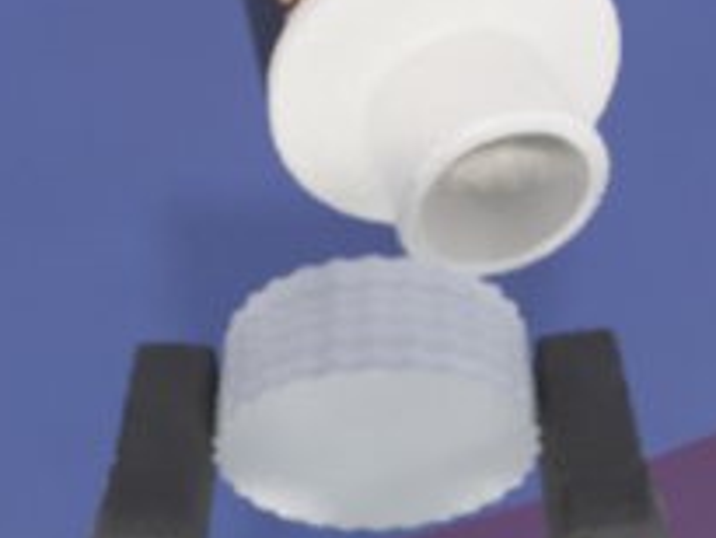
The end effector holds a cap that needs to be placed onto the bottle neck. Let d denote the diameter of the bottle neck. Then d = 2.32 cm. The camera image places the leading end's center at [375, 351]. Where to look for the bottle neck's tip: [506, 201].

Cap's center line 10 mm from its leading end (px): [377, 434]
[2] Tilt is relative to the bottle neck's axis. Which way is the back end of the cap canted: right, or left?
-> It's canted left.
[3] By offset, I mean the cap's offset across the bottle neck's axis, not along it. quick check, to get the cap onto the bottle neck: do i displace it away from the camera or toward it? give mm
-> toward the camera, 1.5 mm
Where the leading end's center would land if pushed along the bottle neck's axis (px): [351, 269]
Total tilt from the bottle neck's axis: 12°
